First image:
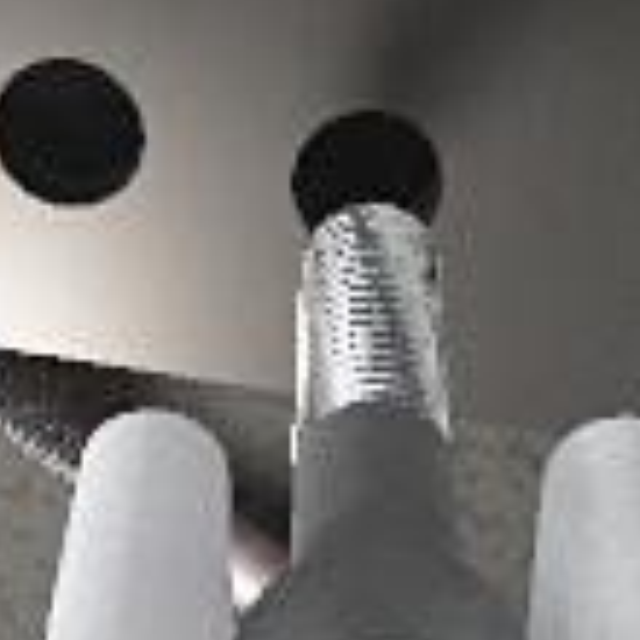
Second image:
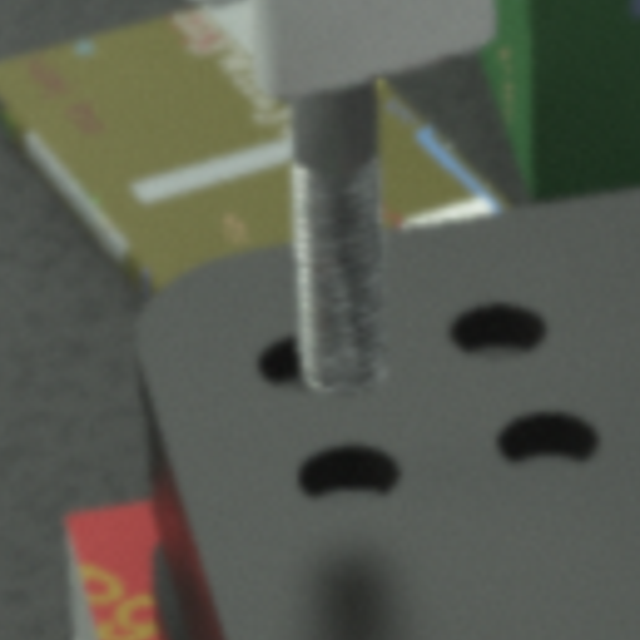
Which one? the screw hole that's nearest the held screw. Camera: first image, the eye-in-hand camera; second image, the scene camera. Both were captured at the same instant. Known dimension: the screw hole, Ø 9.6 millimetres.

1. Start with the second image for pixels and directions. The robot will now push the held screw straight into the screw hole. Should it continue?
Yes. It's lined up and straight, so push it straight in.
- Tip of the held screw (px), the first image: x=370, y=263
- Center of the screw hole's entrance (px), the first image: x=367, y=185
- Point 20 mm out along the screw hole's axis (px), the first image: x=371, y=332
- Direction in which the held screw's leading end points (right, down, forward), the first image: [0.02, -0.62, 0.79]
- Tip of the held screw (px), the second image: x=345, y=371
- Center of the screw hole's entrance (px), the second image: x=348, y=475
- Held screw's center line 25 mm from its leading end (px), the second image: x=335, y=134
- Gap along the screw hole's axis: 11.4 mm
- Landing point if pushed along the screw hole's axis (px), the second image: x=349, y=475
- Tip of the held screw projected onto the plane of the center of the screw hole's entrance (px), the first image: x=368, y=185

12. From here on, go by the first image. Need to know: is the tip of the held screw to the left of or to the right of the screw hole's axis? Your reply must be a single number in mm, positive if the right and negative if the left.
0.1
